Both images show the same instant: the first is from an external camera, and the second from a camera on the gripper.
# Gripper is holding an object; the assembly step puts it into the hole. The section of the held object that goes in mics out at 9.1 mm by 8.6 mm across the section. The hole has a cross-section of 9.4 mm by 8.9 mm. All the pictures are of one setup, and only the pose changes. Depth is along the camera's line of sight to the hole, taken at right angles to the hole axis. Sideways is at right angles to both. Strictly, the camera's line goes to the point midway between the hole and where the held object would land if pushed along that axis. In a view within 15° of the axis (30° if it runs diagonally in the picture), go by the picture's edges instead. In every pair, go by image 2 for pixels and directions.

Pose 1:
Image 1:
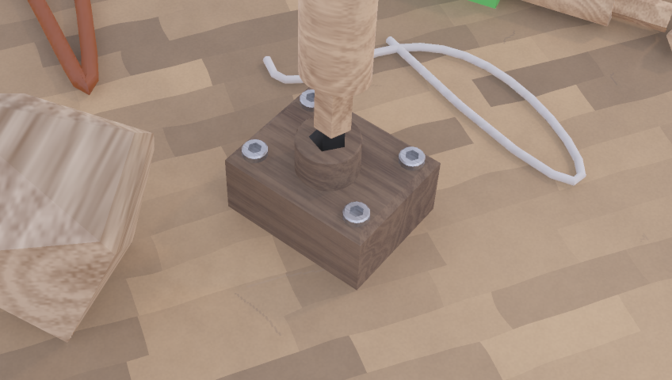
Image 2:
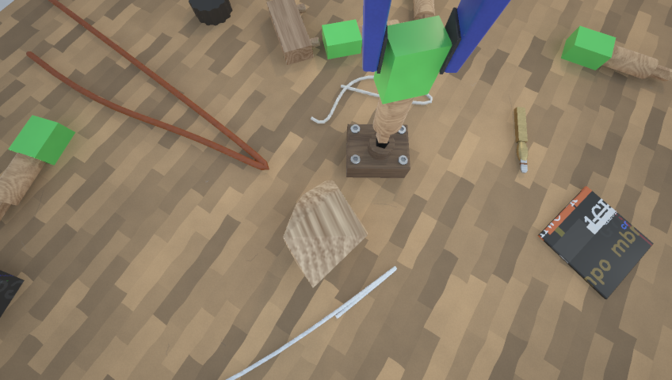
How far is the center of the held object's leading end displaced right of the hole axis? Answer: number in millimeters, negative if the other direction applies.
0

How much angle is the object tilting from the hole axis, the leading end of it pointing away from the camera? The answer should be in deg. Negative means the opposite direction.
0.0
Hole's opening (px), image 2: (382, 142)

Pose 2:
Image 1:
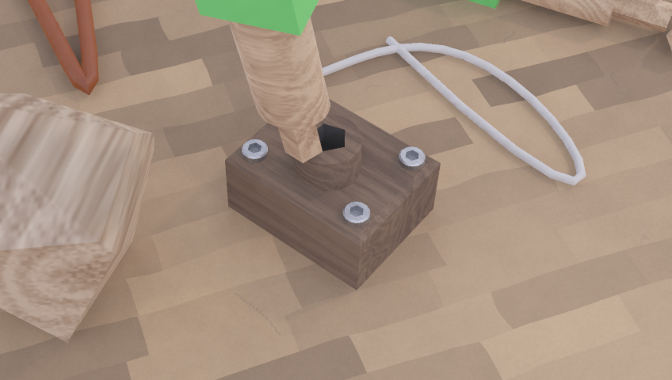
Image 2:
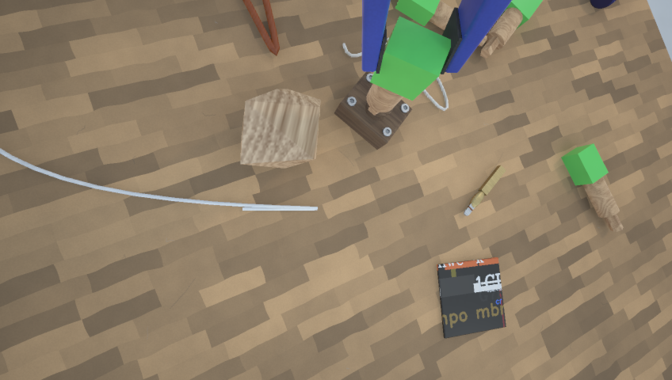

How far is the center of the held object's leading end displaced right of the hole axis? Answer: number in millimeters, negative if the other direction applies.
-1

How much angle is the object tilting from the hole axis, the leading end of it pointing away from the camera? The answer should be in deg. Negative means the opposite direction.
11.0
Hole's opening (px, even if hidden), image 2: (382, 103)
